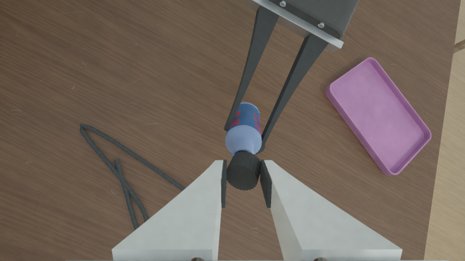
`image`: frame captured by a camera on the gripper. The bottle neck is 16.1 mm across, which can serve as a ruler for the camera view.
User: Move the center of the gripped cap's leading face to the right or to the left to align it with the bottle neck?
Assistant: Left
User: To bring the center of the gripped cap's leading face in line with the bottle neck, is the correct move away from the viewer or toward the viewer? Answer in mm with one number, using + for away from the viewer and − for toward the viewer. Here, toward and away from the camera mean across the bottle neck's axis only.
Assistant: 0.1
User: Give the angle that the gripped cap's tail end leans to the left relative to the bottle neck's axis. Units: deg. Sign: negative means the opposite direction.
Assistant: 13.5
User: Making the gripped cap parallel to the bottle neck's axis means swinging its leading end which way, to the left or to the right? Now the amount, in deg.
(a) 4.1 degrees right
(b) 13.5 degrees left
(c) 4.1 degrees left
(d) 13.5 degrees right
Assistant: b
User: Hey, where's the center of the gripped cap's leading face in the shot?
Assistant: (246, 164)
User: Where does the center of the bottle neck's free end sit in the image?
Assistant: (242, 157)
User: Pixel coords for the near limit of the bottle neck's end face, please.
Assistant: (242, 148)
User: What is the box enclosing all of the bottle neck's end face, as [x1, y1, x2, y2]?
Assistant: [231, 148, 253, 166]
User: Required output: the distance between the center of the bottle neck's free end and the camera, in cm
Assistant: 16.1 cm
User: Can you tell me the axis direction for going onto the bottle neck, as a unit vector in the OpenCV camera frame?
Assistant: [0.07, -0.51, 0.85]
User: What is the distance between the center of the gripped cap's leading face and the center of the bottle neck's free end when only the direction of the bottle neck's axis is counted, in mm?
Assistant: 7.3
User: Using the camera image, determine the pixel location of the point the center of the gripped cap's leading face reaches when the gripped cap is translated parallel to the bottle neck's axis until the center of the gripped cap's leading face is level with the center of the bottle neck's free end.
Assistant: (246, 157)
